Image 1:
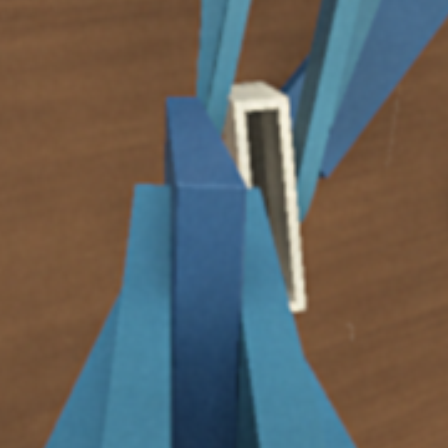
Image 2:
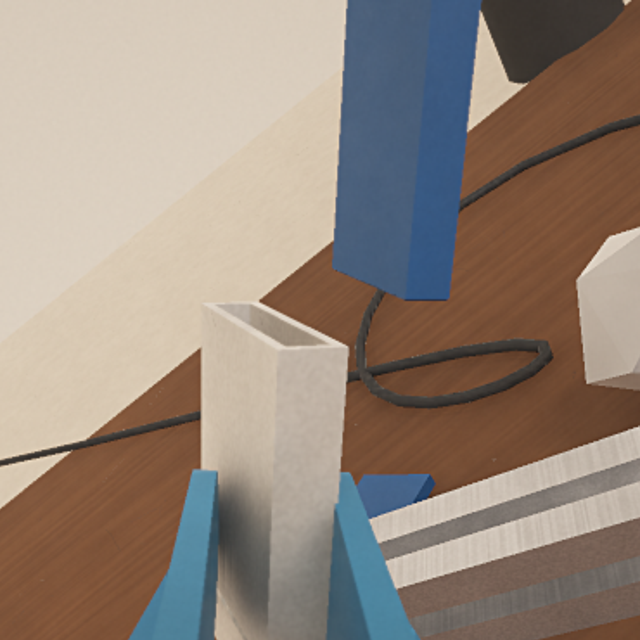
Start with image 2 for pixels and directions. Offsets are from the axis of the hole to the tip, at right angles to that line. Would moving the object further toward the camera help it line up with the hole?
Yes
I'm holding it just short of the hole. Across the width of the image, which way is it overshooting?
To the right.
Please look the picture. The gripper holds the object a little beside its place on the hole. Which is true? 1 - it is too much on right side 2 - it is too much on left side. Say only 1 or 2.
1
